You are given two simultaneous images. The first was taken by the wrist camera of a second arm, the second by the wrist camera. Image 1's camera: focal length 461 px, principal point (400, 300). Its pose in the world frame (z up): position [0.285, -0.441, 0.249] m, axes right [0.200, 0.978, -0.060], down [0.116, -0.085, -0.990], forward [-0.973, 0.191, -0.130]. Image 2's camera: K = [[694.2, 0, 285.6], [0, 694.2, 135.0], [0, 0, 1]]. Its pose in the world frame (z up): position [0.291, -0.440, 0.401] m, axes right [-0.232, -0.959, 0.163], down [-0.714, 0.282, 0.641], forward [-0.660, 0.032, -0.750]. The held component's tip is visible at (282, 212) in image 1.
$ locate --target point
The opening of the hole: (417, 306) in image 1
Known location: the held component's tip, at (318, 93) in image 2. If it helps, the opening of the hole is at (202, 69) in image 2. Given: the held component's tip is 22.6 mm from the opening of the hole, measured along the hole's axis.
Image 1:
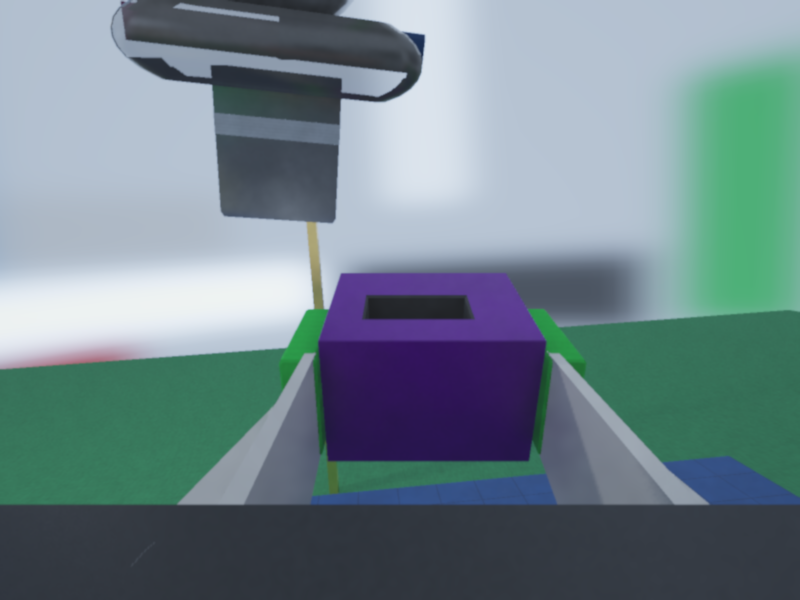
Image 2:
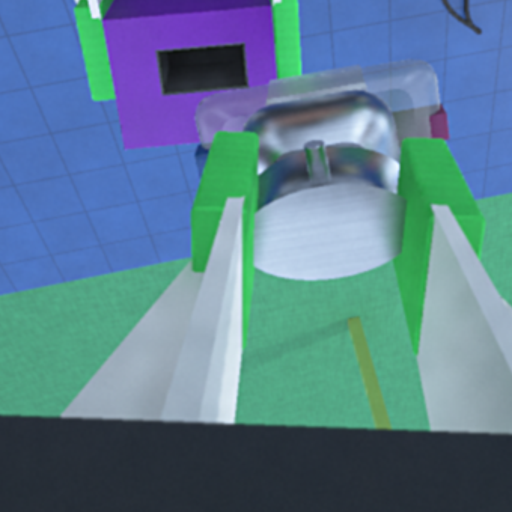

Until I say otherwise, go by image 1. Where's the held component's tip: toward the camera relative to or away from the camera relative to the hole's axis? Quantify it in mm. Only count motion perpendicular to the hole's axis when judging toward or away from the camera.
Away, 5.3 mm
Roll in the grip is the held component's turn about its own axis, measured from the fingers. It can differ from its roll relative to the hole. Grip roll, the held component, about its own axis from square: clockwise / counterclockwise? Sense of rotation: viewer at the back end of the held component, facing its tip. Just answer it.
Counterclockwise
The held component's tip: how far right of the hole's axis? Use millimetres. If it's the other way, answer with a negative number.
-30.5
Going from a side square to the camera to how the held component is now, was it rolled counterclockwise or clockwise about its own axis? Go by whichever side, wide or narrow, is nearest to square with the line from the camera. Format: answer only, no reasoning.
Clockwise
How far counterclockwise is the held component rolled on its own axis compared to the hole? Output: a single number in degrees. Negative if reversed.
7.1
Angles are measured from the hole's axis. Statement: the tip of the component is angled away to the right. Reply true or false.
false
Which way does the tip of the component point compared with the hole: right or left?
Left
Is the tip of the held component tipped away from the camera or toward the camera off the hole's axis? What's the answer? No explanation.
Away
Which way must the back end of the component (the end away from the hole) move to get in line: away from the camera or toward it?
Away from the camera
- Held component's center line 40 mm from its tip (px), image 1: (280, 5)
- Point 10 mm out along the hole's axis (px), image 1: (418, 267)
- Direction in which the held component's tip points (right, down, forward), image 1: [-0.11, 0.89, 0.44]
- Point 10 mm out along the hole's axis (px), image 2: (202, 80)
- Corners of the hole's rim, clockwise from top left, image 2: (157, 51), (243, 44), (246, 86), (163, 93)
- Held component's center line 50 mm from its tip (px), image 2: (324, 172)
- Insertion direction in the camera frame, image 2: [-0.09, -0.41, 0.91]
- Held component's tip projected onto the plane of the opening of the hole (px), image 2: (308, 66)
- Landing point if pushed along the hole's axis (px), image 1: (291, 303)
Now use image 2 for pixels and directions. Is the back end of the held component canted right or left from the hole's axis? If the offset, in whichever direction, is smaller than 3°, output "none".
Left
